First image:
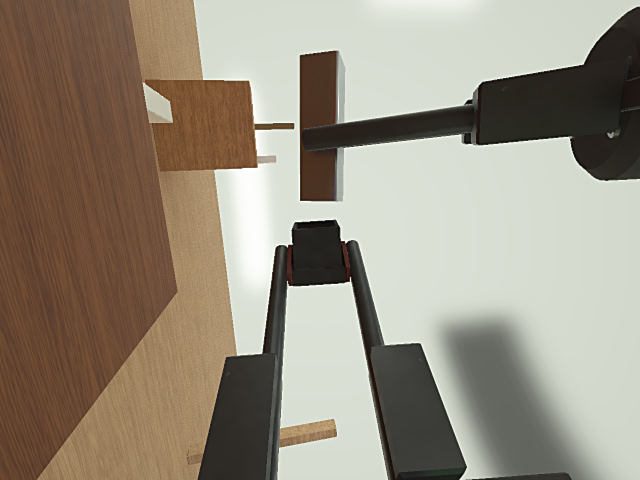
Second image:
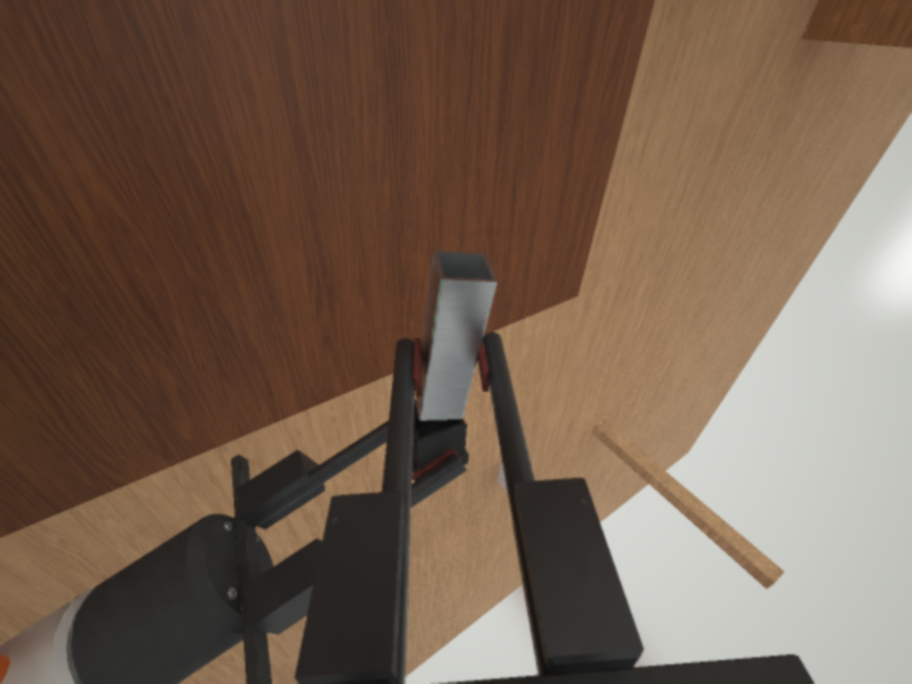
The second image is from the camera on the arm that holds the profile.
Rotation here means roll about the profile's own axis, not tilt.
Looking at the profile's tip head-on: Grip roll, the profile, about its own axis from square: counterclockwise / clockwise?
clockwise
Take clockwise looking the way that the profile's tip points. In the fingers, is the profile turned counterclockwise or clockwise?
counterclockwise
